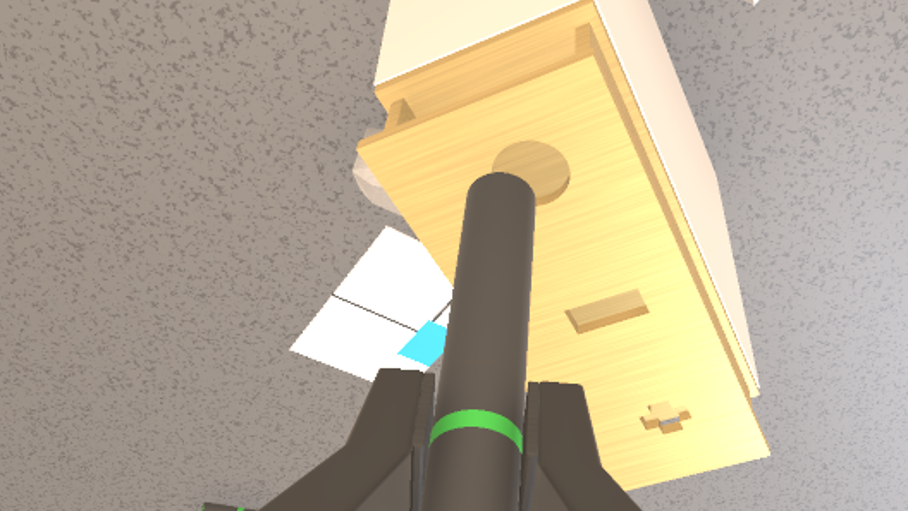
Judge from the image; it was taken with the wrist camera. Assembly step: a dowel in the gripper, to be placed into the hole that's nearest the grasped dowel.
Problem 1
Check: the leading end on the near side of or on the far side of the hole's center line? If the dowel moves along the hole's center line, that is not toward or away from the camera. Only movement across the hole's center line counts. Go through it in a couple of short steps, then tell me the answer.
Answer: Leading end at (501, 198), hole at (530, 174)
Gap along the axis ≈ 9.6 mm
Pushed straight in, it lands at (504, 169)
Its miss has a component of 2.7 px to the near side
Scale that way ≈ 4.31 px/mm
Offset = 2.7 / 4.31 = 0.6 mm
Answer: near side
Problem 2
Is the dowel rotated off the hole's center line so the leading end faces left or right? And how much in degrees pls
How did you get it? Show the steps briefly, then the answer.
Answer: Leading end at (501, 198)
50 mm back along its center line: (480, 401)
If it were straight, that would be at (480, 401)
The difference has a component of 0.0 px right
At about 6.83 px/mm, that's 0.0 / 6.83 = 0.0 mm
Its back end leans asin(0.0 / 50) = 0° that way
Answer: 0°
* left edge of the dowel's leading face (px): (471, 195)
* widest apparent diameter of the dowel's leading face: 60 px
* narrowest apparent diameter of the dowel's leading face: 48 px
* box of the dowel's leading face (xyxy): [472, 173, 531, 222]
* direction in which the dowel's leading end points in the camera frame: [0.00, -0.71, 0.70]
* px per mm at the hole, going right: 5.1
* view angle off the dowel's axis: 36°
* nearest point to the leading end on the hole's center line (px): (529, 203)
